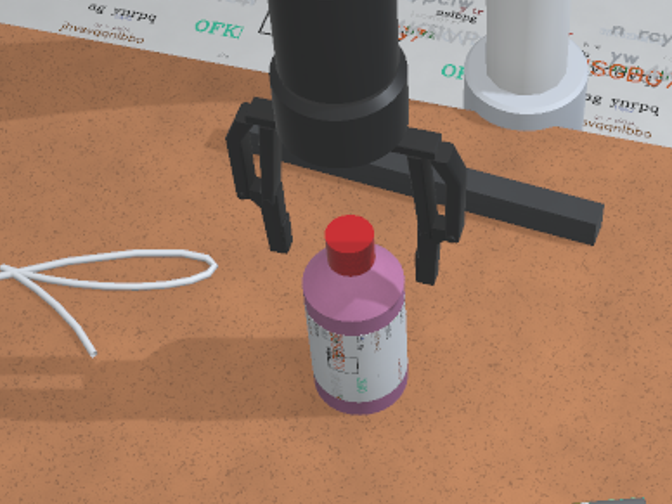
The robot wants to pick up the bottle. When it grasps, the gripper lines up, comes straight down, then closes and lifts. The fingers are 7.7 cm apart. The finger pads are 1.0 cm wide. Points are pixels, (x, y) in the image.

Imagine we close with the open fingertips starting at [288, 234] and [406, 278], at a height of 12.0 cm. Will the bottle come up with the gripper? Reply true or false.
true
